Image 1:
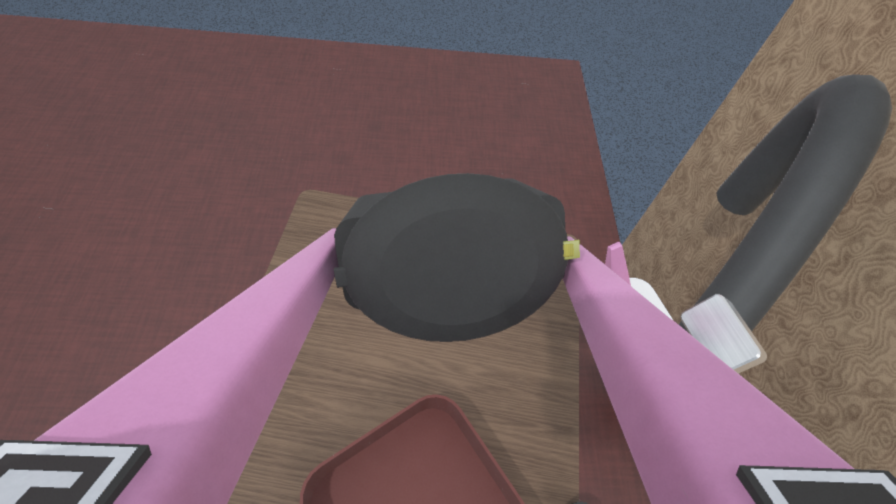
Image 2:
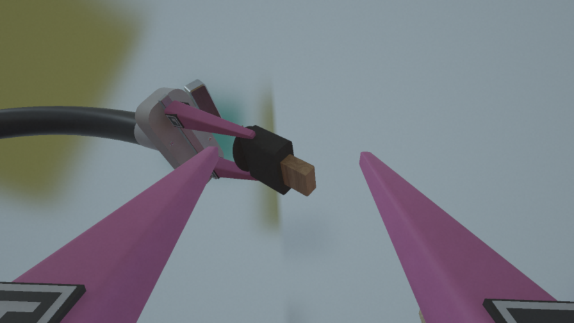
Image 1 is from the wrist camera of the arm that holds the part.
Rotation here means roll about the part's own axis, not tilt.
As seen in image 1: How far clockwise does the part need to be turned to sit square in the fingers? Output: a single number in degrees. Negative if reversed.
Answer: 7.9

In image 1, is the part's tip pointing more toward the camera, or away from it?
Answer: Away
